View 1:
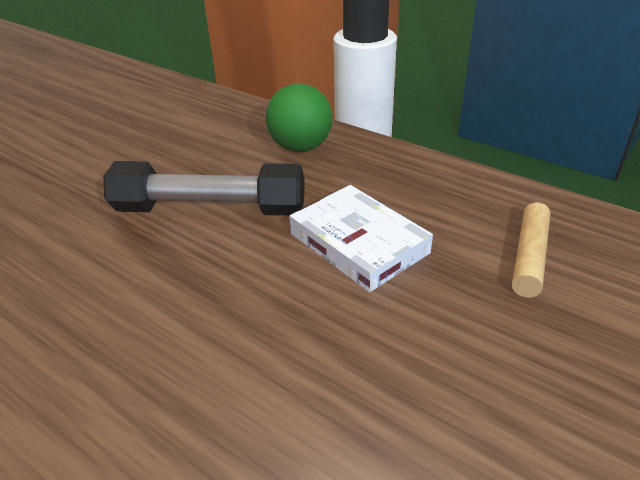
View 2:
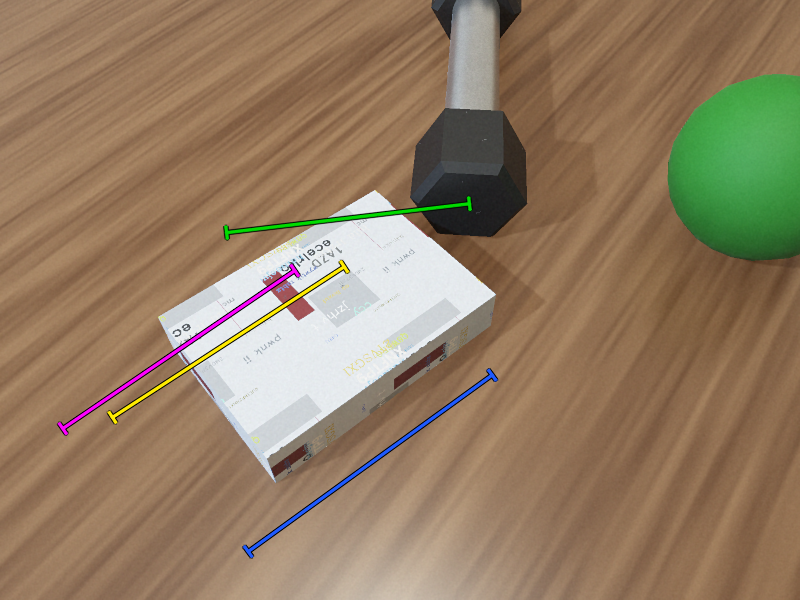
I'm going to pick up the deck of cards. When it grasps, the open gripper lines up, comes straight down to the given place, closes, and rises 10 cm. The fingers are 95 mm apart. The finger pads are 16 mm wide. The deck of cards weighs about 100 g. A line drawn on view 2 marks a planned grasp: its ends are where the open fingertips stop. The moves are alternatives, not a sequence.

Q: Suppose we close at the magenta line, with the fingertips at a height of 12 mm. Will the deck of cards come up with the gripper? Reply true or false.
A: false

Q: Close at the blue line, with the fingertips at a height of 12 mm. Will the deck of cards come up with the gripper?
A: No
